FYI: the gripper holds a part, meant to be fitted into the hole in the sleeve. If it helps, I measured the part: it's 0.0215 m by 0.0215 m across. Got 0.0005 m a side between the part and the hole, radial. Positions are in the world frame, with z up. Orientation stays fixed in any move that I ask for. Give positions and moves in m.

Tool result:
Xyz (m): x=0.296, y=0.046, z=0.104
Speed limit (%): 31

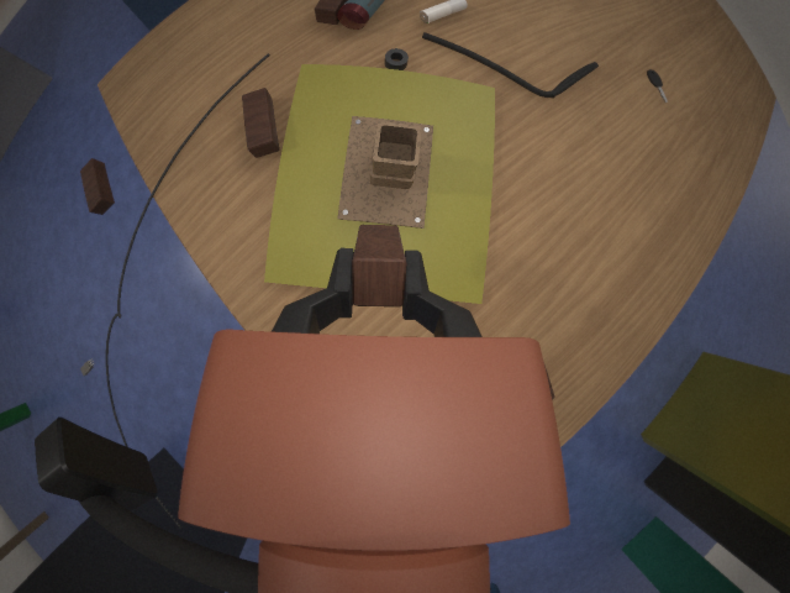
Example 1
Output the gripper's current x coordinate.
0.296
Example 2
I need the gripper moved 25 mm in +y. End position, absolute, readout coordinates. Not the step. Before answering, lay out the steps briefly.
Now at x=0.296, y=0.046, z=0.104
Move by x=0.000, y=0.025, z=0.000
x: 0.296 + 0.000 = 0.296
y: 0.046 + 0.025 = 0.071
z: 0.104 + 0.000 = 0.104
Final answer: x=0.296, y=0.071, z=0.104
